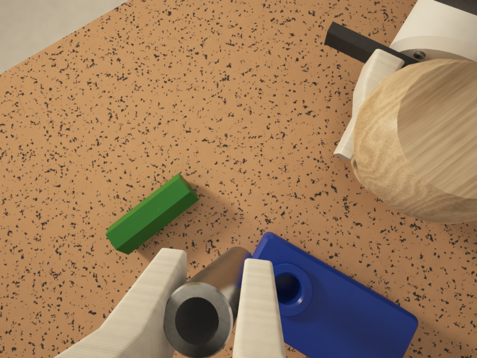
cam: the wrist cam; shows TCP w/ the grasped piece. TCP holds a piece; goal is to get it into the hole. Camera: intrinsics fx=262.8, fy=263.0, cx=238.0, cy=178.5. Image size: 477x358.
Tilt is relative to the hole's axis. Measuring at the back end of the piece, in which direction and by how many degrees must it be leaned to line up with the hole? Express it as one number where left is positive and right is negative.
-3°

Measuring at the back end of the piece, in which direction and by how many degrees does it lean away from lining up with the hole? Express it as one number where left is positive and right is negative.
+3°

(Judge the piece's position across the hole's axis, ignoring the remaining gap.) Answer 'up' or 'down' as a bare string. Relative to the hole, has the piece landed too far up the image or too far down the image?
up

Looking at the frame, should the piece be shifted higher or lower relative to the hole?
Lower

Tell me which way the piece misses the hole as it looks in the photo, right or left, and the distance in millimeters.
Left, 24.2 millimeters

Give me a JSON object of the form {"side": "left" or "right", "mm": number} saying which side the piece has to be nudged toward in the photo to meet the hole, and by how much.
{"side": "right", "mm": 24.2}
